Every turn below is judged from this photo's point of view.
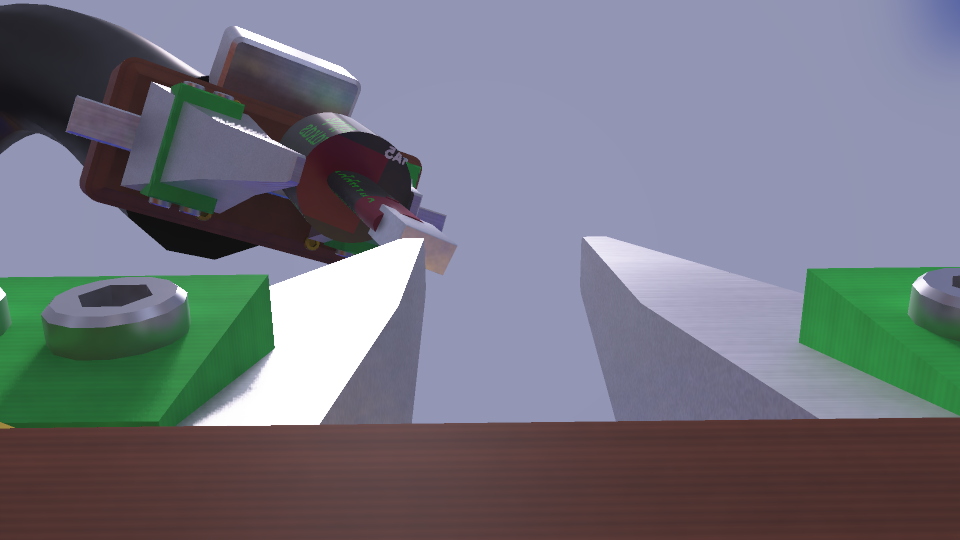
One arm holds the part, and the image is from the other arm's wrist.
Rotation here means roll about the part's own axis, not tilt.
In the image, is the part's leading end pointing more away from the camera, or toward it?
toward
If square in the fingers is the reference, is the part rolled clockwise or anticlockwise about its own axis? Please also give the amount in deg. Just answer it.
clockwise, 5°
